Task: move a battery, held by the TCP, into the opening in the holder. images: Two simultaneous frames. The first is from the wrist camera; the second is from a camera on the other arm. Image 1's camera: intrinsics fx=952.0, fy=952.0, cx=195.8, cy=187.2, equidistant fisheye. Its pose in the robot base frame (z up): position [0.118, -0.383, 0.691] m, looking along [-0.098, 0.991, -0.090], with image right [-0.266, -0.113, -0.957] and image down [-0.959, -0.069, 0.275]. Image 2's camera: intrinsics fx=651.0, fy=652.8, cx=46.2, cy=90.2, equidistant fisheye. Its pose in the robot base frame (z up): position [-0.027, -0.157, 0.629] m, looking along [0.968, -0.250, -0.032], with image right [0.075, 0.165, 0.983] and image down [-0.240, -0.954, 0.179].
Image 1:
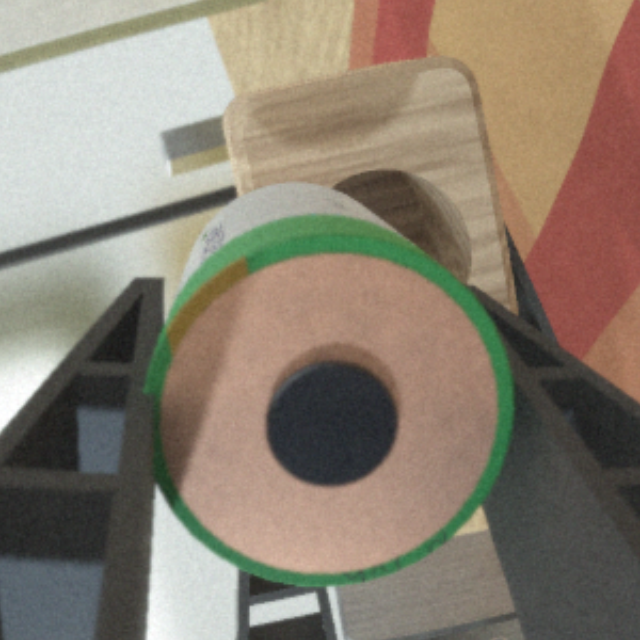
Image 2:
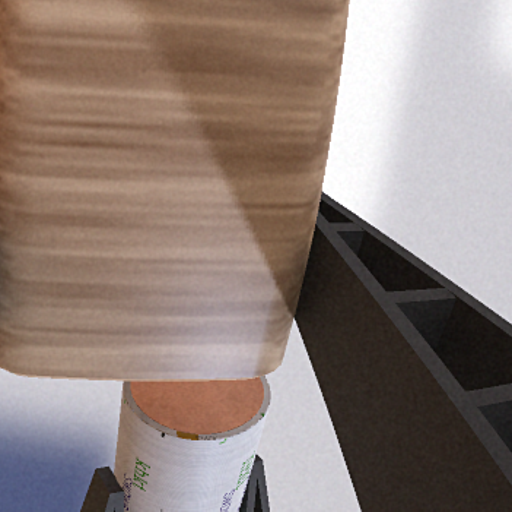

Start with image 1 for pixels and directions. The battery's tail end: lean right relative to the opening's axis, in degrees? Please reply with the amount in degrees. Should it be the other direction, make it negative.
-2

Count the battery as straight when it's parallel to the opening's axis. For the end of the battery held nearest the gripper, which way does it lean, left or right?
left

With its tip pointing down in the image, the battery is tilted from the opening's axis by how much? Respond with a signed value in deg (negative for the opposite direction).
1

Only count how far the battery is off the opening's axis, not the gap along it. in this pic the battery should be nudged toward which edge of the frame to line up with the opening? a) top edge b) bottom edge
b

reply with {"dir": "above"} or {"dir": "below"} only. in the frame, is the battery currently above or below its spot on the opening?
{"dir": "above"}

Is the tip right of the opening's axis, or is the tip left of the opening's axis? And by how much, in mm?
left, 19.4 mm
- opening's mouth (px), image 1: (383, 261)
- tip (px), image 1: (293, 292)
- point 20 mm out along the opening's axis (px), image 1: (407, 283)
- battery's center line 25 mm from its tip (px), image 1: (304, 329)
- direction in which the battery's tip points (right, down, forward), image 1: [0.05, -0.08, 1.00]
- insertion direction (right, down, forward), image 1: [0.00, -0.10, 0.99]
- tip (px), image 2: (197, 386)
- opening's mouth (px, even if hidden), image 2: (128, 282)
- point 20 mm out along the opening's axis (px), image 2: (118, 365)
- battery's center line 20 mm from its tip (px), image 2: (186, 447)
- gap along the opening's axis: 29.7 mm
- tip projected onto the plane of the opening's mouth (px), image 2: (220, 271)
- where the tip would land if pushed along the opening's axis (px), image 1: (277, 257)
